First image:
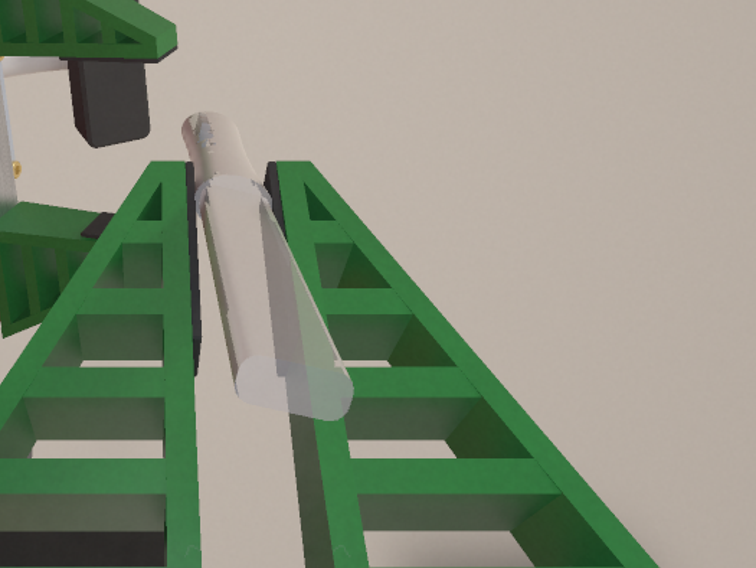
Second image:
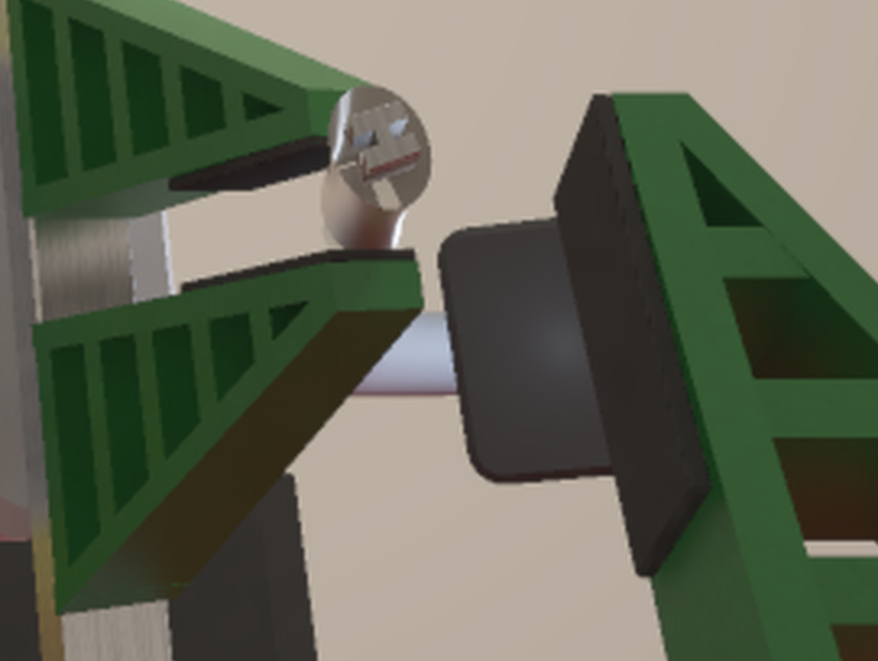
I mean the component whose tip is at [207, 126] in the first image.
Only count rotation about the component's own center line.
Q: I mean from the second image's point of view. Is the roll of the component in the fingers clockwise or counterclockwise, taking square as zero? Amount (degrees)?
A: counterclockwise, 13.2°
